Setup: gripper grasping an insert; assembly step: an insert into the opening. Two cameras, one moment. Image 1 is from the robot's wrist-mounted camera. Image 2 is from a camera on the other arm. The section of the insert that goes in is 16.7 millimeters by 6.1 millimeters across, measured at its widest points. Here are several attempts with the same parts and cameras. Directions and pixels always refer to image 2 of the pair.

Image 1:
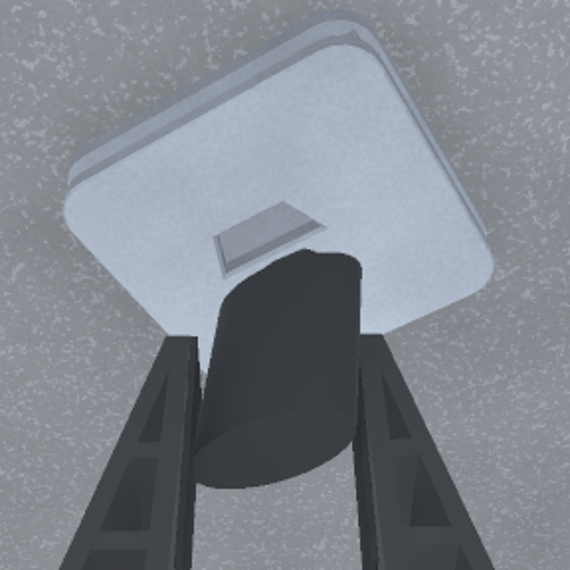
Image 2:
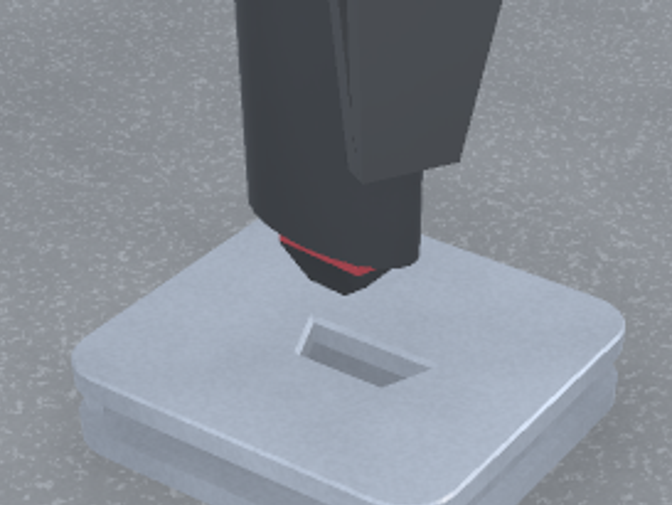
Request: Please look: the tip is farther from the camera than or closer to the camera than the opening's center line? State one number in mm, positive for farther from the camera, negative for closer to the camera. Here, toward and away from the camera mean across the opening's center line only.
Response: 4.0

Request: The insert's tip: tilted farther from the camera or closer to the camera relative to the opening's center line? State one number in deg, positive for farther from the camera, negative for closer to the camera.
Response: 7

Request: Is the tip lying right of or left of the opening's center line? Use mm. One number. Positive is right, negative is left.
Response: -2.8

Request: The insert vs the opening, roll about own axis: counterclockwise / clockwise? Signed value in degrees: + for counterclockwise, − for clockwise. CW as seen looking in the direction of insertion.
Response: -1
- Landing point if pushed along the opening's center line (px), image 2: [334, 336]
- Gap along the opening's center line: 7.5 mm

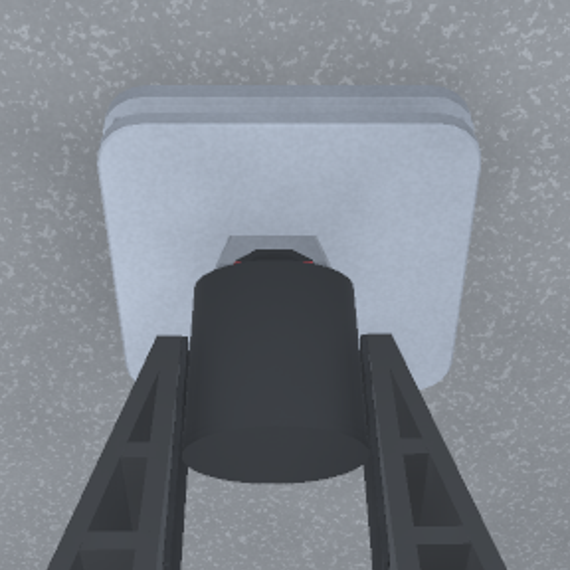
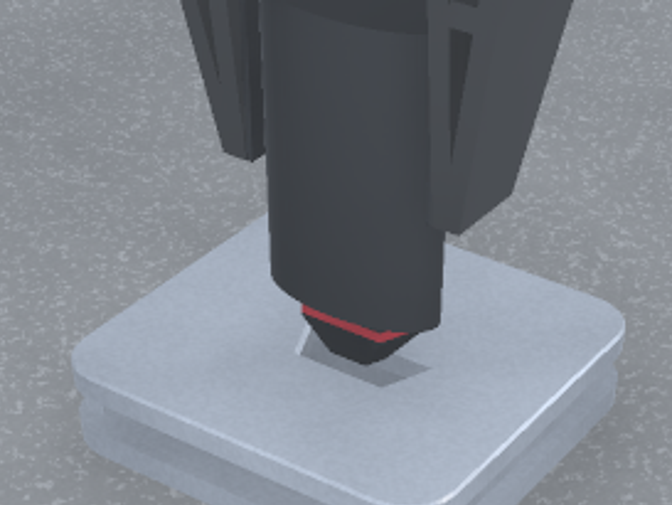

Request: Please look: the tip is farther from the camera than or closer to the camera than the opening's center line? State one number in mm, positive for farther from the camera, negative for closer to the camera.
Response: -0.2

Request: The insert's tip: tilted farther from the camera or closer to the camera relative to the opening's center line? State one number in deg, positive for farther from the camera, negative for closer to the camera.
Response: 0

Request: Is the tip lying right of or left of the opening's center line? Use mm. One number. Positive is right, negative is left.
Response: -0.3

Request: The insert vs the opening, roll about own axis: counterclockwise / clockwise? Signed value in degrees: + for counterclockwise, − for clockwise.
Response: 0
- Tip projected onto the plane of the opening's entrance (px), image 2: [354, 355]
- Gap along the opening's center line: 0.2 mm

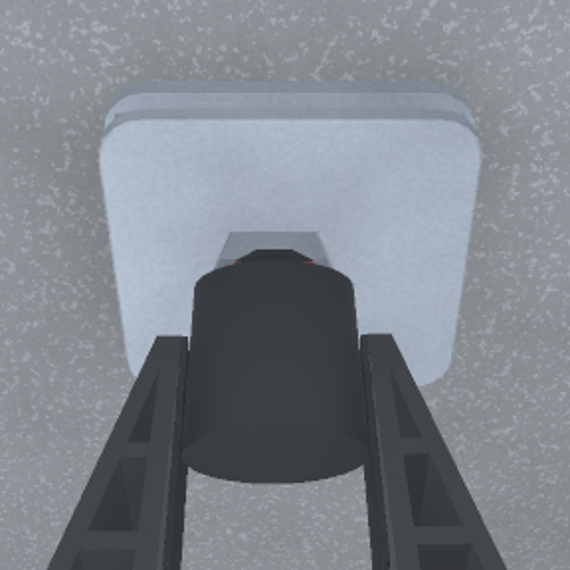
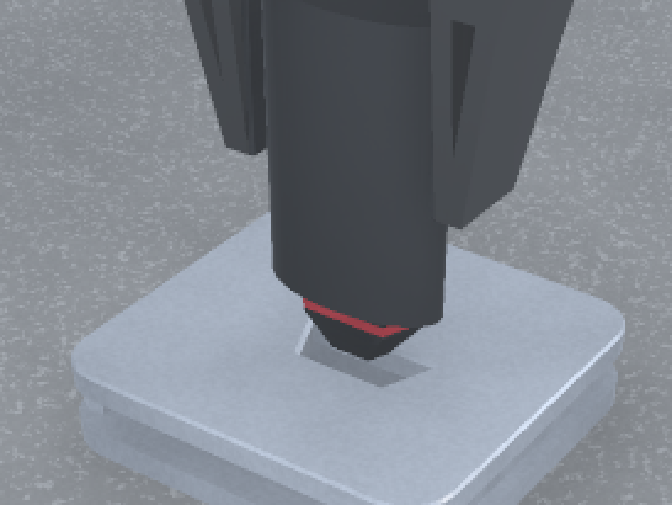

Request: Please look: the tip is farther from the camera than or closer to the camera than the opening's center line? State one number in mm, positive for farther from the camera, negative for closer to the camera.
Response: 0.0

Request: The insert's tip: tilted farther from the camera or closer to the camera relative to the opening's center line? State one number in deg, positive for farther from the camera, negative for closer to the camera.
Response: 0

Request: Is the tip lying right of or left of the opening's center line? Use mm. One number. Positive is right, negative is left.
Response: 0.0

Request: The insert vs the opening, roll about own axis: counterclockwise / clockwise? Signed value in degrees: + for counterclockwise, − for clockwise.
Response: 0
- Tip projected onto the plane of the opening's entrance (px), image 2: [356, 354]
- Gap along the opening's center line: 0.8 mm

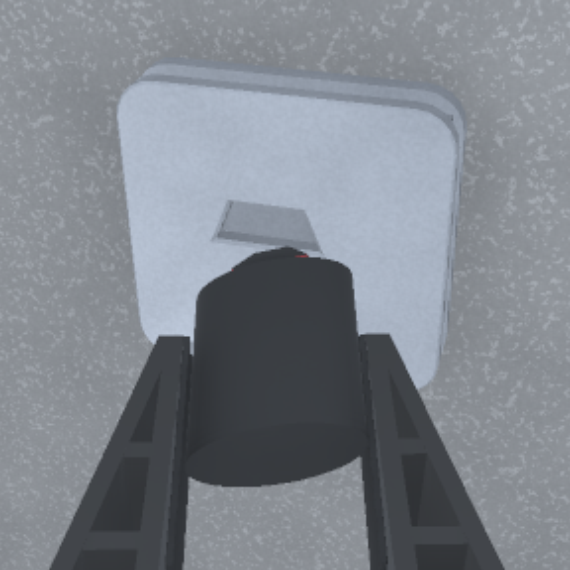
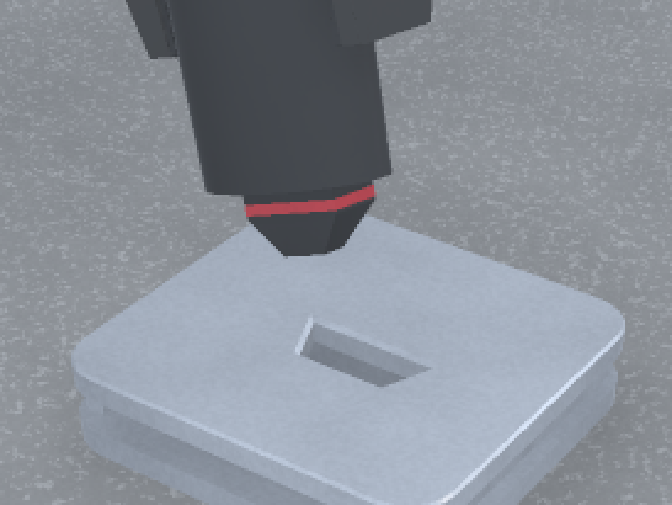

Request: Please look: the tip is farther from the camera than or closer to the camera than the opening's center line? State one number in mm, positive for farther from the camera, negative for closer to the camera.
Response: 0.9

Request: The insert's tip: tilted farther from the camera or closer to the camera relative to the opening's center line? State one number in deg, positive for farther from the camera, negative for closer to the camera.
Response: -16

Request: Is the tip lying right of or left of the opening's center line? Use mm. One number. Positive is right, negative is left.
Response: -5.7

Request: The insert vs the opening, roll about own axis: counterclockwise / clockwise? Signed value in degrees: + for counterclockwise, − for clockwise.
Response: 12
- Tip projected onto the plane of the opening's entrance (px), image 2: [311, 350]
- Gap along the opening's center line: 13.1 mm

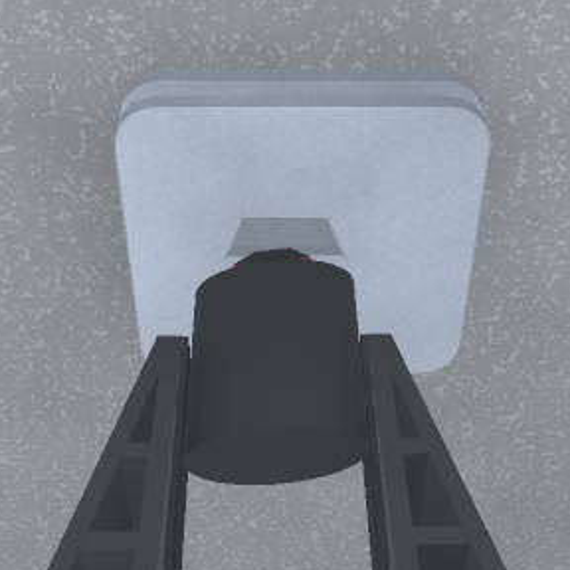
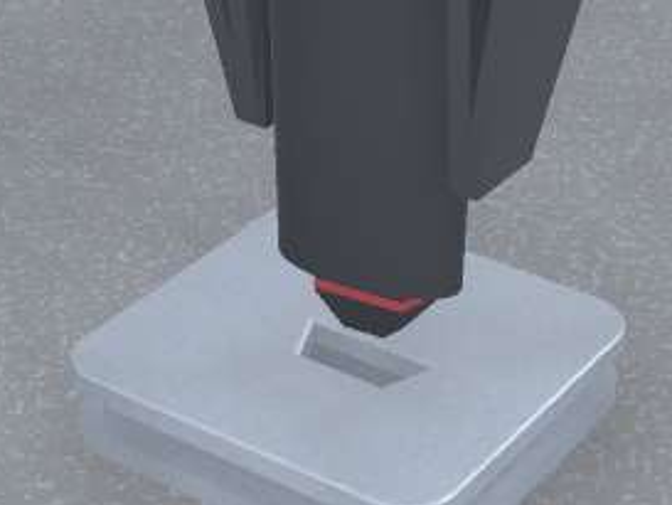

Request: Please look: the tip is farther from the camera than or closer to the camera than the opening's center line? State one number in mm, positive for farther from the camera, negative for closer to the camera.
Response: -1.1

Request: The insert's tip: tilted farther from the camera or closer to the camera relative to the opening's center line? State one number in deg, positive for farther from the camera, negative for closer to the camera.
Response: 0

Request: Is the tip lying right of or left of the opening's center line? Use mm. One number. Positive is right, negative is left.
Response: 1.5

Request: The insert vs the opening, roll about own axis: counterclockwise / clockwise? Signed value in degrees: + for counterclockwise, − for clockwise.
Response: 7
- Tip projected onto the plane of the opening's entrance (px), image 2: [368, 359]
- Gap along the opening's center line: 4.5 mm

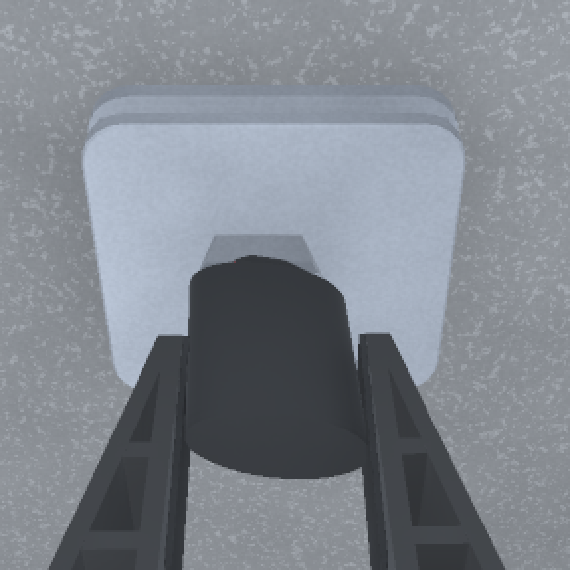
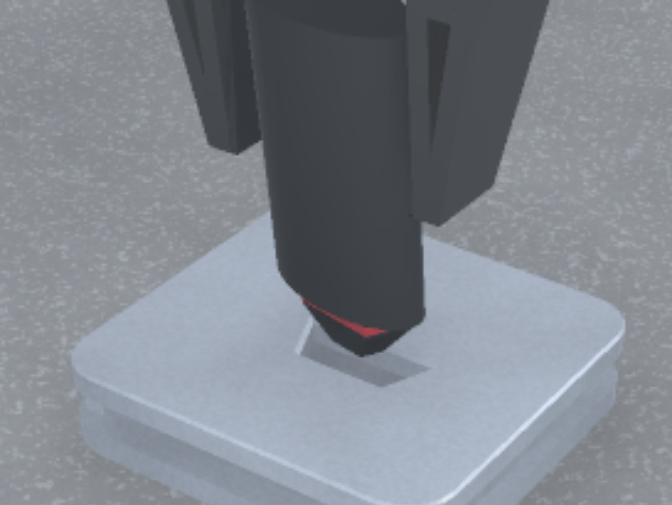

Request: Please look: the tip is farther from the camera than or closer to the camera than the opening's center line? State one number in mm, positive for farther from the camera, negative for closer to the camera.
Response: 1.8

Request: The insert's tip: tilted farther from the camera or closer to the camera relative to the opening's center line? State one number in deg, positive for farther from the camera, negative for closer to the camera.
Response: 2

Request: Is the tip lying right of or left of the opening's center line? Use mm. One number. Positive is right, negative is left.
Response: -0.2

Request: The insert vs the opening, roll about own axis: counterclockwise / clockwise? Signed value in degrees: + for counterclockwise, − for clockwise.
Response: -13
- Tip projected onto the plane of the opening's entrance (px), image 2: [354, 346]
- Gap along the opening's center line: 0.3 mm
